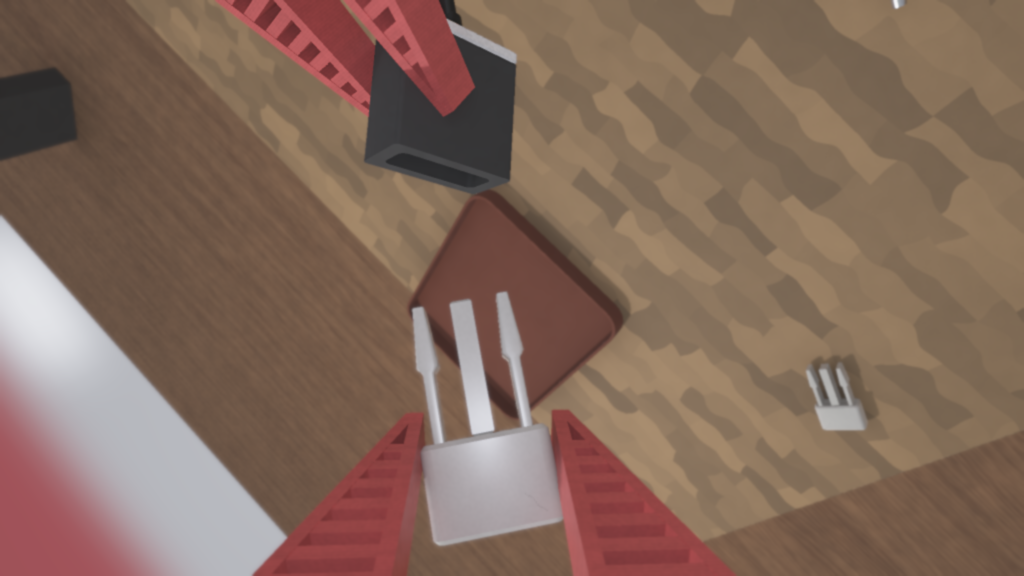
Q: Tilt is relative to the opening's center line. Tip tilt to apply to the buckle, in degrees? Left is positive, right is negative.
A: -13°
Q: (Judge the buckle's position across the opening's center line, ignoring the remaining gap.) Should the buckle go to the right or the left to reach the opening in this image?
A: The left
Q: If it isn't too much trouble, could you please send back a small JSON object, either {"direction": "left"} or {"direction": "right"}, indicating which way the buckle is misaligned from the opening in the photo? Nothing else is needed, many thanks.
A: {"direction": "right"}
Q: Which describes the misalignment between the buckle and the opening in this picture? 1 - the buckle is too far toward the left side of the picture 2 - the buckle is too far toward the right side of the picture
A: 2
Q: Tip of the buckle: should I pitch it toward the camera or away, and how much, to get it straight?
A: Toward, 5°
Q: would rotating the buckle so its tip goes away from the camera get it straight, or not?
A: no
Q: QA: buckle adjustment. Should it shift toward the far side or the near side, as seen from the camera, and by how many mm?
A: Far side, 1.4 mm
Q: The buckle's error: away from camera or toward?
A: Toward the camera.
